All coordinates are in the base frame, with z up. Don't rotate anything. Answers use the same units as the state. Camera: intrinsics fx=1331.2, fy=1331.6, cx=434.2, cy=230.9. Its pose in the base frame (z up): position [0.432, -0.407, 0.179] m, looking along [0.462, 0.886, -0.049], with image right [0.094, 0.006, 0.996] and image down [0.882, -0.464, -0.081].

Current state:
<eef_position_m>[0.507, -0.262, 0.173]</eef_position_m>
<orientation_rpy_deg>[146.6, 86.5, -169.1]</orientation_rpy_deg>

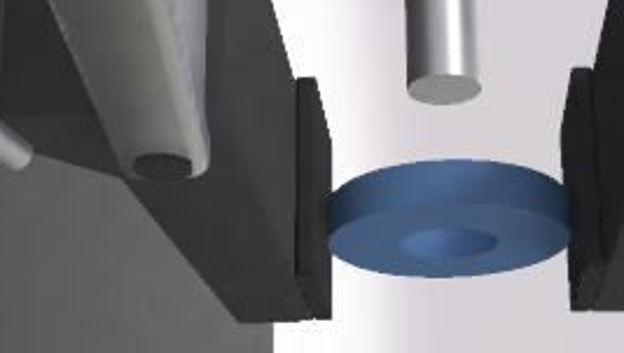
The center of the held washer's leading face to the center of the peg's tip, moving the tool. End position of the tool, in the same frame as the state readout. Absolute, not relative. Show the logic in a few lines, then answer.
Now at [0.507, -0.262, 0.173]
Move by [-0.010, 0.010, 0.000]
x: 0.507 - 0.010 = 0.497
y: -0.262 + 0.010 = -0.252
z: 0.173 + 0.000 = 0.173
Answer: [0.497, -0.252, 0.173]

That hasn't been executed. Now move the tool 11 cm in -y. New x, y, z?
[0.507, -0.372, 0.173]
